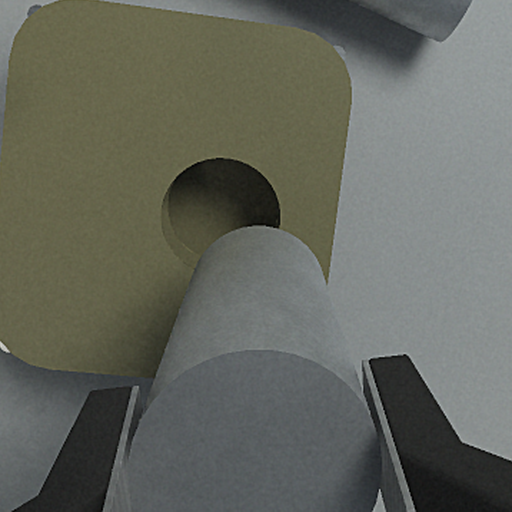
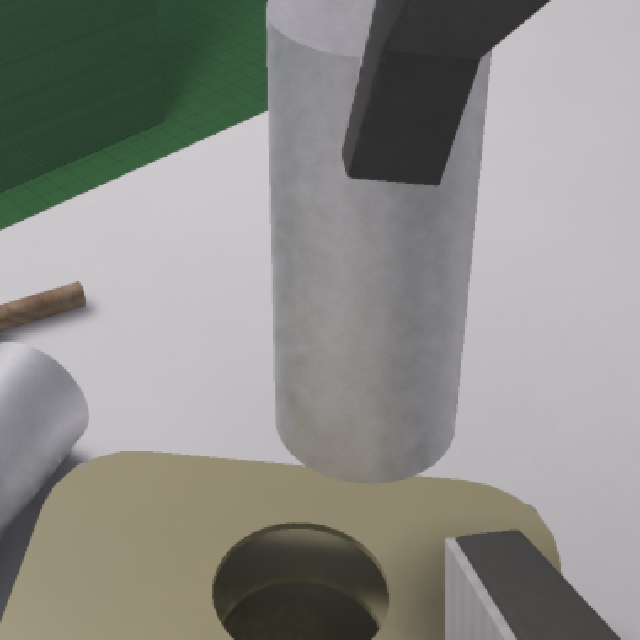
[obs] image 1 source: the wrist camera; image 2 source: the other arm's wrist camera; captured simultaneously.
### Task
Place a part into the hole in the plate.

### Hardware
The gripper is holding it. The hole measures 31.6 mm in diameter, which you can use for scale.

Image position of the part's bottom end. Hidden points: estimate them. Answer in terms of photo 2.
(364, 417)
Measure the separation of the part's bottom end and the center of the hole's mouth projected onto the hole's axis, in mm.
33 mm
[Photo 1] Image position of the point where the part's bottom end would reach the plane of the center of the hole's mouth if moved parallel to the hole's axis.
(256, 257)
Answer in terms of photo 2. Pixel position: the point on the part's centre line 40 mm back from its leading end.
(371, 223)
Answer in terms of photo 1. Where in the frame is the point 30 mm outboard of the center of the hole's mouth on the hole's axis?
(215, 241)
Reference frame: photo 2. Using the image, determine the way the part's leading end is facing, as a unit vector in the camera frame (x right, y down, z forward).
[0.06, 0.81, 0.58]
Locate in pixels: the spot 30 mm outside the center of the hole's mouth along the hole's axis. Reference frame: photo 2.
(299, 471)
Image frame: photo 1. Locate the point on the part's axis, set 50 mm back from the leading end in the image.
(257, 384)
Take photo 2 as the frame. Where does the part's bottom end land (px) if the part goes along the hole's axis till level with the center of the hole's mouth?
(359, 549)
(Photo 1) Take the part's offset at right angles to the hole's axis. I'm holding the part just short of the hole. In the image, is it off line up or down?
down
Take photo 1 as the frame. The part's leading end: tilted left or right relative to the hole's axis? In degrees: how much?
Right, 0.7°
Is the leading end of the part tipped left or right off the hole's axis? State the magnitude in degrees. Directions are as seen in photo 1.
Right, 0.7°
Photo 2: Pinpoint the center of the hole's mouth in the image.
(300, 590)
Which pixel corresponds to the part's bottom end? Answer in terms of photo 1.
(258, 292)
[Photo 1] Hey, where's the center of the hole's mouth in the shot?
(221, 217)
